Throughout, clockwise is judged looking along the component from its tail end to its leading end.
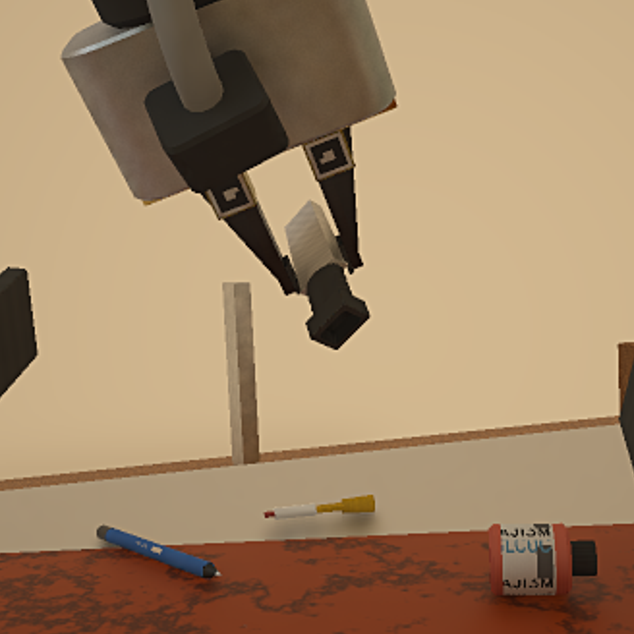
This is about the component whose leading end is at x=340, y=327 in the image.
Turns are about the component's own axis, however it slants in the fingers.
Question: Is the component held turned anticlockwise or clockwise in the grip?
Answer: clockwise

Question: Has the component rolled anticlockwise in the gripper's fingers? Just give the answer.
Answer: no
